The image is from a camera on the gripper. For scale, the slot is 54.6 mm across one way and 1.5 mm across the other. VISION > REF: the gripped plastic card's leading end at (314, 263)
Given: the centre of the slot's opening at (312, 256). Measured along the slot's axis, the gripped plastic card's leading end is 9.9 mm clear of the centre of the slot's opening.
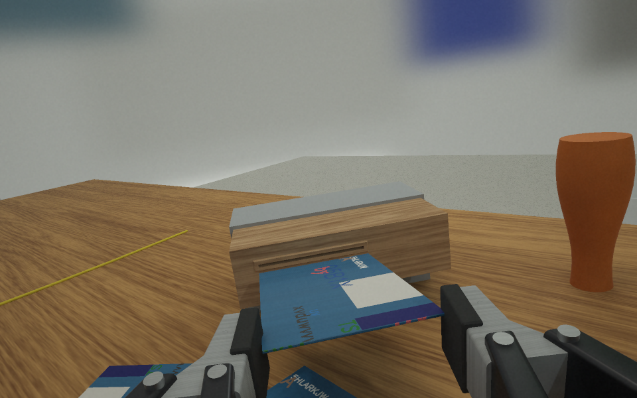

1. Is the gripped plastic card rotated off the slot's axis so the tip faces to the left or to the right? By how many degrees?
Left, 3°

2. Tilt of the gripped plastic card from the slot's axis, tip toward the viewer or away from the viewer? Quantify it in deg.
Away, 8°

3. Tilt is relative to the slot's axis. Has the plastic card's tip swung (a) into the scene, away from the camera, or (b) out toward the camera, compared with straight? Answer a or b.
a

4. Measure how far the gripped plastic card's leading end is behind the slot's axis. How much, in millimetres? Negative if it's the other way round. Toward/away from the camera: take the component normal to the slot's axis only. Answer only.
+0.1
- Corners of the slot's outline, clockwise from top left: (260, 264), (362, 246), (362, 248), (260, 267)
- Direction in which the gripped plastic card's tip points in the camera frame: [-0.15, -0.07, 0.99]
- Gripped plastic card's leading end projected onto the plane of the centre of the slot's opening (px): (312, 256)
